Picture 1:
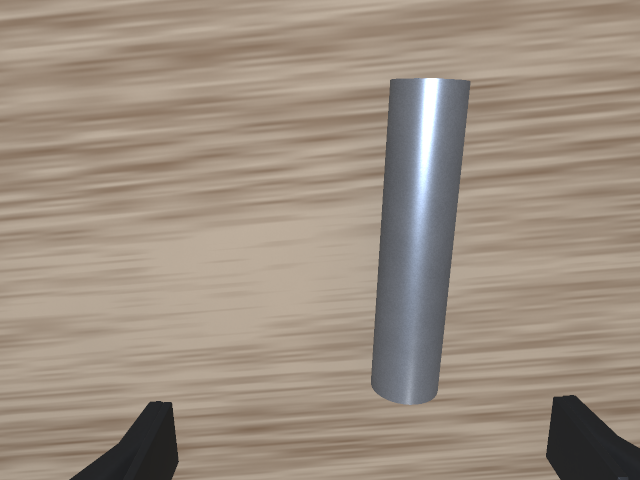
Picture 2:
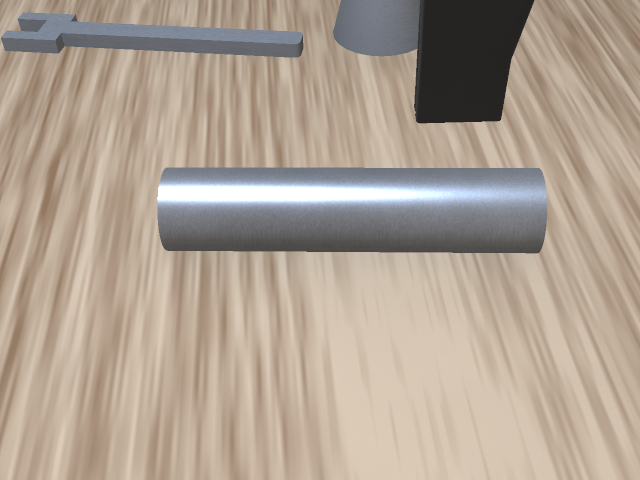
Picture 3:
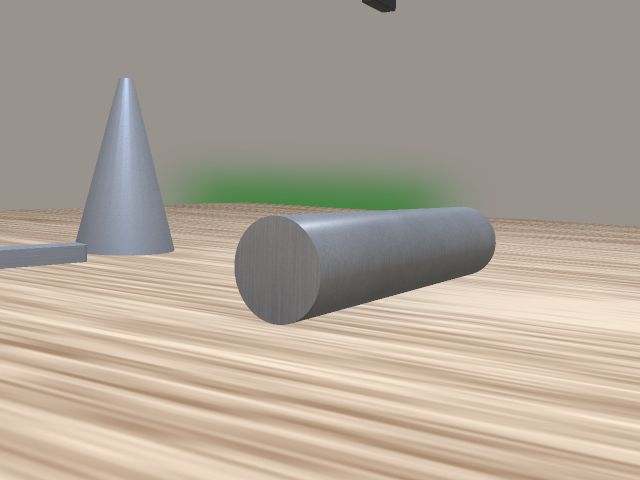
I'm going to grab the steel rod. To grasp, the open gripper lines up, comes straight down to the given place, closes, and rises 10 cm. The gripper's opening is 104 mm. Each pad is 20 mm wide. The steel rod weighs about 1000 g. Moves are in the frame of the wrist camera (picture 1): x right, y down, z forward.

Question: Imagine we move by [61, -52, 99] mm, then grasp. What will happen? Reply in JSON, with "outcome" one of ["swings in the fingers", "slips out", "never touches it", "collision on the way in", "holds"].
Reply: {"outcome": "holds"}

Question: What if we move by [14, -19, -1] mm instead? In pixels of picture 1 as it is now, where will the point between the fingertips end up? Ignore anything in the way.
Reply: [413, 362]

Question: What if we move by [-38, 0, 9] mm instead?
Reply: [232, 417]

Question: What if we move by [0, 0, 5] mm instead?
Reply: [360, 422]

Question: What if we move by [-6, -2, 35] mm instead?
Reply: [336, 385]

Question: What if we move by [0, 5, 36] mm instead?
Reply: [353, 403]

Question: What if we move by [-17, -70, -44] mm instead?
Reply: [293, 149]

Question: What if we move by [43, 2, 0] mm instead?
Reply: [515, 437]

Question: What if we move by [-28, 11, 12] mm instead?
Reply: [266, 449]
